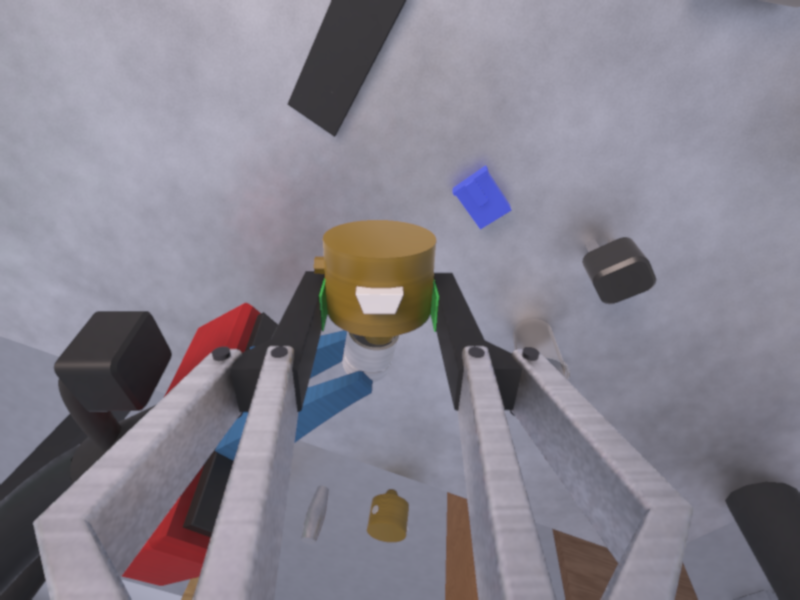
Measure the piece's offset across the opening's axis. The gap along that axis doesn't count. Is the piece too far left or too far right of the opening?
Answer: right
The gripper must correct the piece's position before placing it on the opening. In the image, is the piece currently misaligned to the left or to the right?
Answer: To the right
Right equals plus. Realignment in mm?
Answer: -2.8 mm
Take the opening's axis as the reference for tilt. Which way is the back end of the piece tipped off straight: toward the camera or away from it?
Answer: The back end is tipped away from the camera.
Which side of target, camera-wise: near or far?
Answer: Near.
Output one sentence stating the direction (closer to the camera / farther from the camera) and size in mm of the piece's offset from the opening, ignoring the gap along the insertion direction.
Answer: The piece is 4.6 mm closer to the camera.
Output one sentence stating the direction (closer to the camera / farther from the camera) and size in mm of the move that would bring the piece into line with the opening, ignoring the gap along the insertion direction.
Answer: Move it 4.6 mm farther from the camera.
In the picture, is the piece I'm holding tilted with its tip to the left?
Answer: No
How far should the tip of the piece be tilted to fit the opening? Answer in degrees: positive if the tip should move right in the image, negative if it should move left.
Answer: -11°
